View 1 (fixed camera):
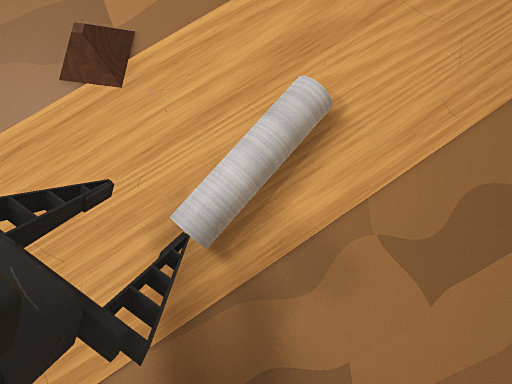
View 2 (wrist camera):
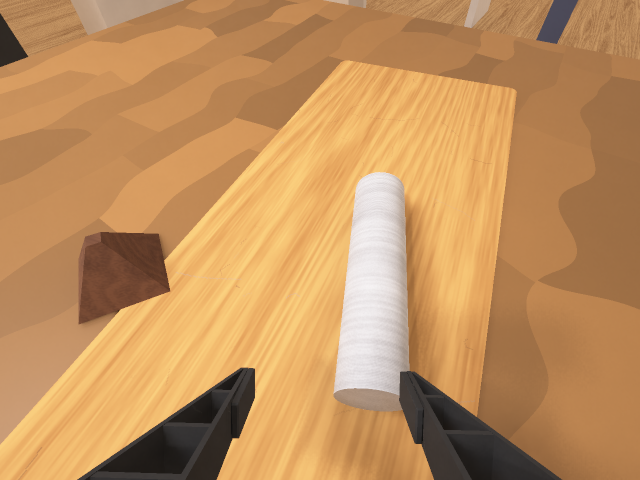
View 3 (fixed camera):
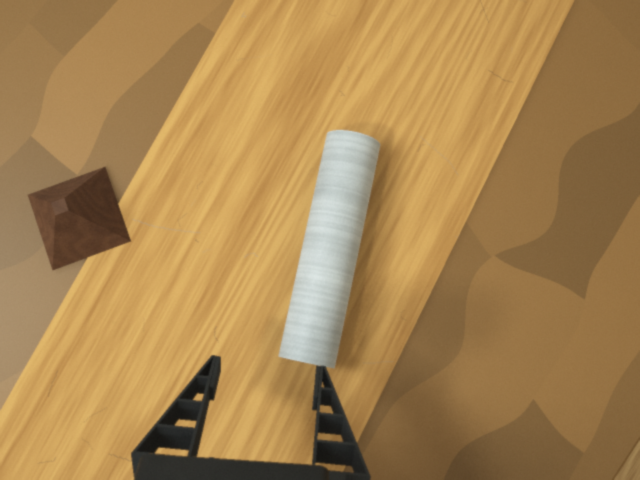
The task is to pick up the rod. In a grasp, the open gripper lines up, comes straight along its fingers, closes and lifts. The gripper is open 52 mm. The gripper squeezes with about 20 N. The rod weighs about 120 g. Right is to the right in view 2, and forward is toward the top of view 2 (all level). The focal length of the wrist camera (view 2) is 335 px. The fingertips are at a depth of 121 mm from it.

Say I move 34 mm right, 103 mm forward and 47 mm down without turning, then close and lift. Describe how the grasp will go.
It's held firmly, and lifts cleanly.

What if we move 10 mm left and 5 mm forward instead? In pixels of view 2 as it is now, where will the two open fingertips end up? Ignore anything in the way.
(229, 369) and (369, 372)

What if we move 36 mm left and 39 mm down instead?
(189, 409) and (303, 412)

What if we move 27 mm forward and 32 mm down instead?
(272, 344) and (379, 346)

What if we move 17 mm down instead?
(262, 395) and (392, 398)
